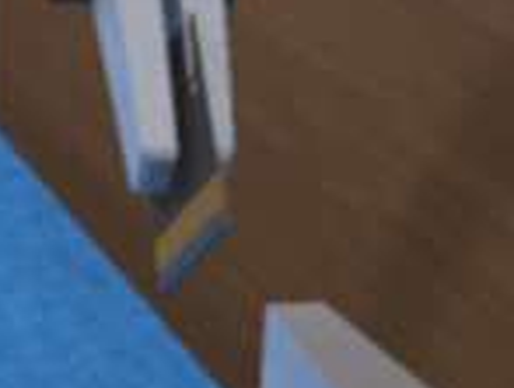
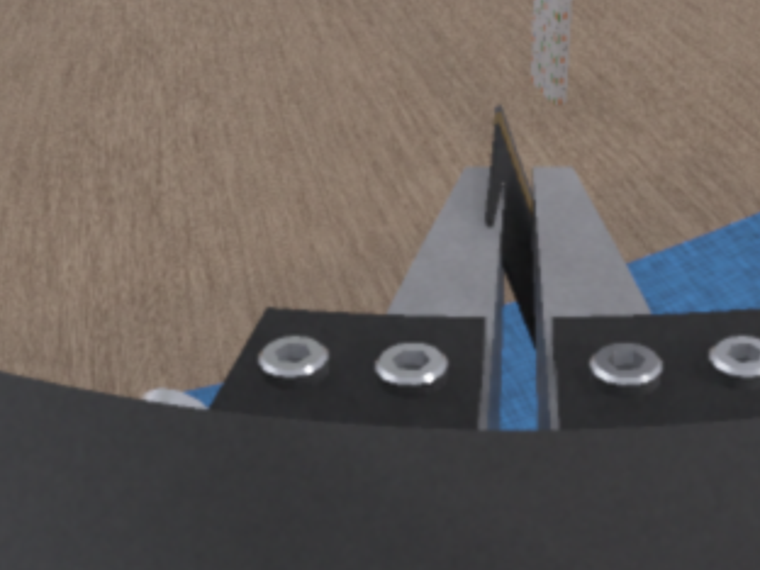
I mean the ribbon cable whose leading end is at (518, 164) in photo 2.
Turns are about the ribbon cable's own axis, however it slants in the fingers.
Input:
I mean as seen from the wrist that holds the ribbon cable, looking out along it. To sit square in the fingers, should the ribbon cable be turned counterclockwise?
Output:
no
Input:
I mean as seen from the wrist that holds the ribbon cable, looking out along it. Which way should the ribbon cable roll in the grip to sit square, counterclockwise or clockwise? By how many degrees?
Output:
18° clockwise
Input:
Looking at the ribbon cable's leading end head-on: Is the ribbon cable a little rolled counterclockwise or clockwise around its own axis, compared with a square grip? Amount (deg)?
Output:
18° clockwise
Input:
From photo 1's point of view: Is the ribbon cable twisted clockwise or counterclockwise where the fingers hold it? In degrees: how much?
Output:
18° clockwise
